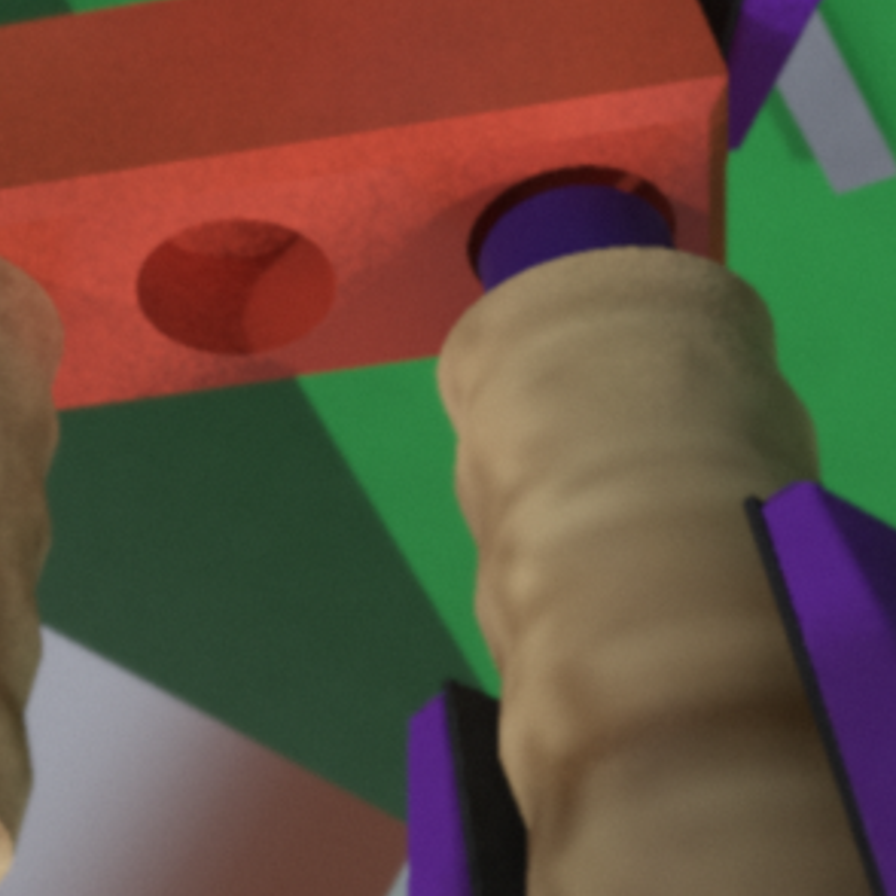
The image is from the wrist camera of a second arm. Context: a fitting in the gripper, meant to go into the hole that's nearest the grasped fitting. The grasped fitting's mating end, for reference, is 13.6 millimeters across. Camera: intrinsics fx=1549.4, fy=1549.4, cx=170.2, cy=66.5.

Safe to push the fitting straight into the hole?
Yes. It's lined up and straight, so push it straight in.
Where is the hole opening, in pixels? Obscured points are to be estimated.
(570, 240)
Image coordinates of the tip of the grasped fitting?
(573, 250)
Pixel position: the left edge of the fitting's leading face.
(485, 270)
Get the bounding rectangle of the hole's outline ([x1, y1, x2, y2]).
[466, 165, 675, 309]
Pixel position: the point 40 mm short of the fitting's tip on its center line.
(727, 812)
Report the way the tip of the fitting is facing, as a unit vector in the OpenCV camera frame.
[0.00, -0.63, 0.77]
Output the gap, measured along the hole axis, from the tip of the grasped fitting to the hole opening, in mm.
1.0 mm
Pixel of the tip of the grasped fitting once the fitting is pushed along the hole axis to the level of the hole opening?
(570, 240)
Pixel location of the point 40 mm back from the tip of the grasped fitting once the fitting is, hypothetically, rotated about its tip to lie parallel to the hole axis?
(727, 812)
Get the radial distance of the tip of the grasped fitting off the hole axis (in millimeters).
0.0 mm
